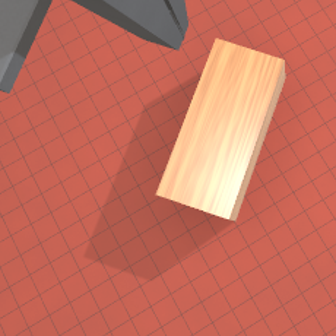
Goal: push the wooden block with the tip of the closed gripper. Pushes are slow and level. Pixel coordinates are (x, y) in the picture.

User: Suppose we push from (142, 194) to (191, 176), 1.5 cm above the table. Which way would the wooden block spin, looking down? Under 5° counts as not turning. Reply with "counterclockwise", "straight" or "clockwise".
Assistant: counterclockwise
